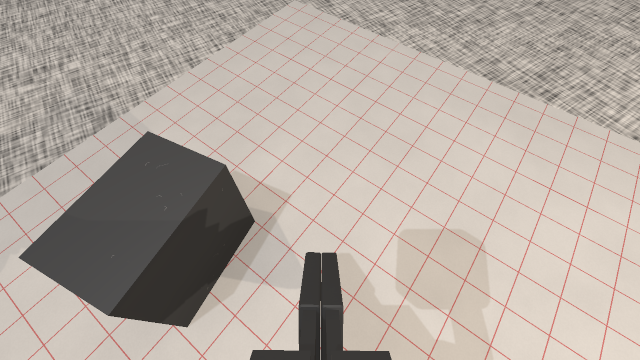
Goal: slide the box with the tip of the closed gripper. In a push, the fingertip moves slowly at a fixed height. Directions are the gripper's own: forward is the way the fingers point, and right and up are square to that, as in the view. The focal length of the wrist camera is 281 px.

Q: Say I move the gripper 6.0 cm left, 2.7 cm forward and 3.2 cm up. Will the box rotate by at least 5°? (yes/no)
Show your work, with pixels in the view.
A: The push goes from (321, 278) to (209, 197).
In the view, it goes mostly left.
The center of mass is at (168, 234). Projected to the push's height, it's at (180, 243).
The push's line passes above the center of mass.
Pushing left, above the center of mass, turns it counterclockwise.
Answer: yes

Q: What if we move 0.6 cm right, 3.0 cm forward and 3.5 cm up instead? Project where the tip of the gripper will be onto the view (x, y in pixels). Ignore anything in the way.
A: (332, 191)

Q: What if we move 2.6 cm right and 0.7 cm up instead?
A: (377, 265)
